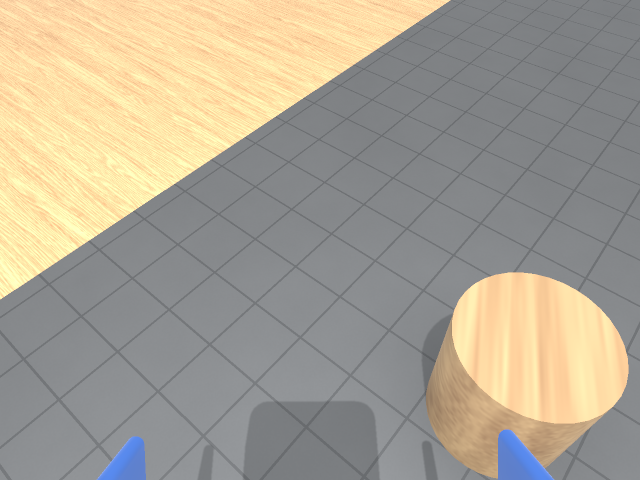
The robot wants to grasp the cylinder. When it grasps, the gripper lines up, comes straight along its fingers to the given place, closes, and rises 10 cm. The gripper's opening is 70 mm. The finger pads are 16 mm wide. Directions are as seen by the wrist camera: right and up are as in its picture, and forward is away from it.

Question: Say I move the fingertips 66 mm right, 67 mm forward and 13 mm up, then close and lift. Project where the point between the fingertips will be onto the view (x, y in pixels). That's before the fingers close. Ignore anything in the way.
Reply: [519, 338]

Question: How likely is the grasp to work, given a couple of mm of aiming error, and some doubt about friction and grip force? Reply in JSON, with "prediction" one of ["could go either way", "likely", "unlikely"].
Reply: {"prediction": "likely"}
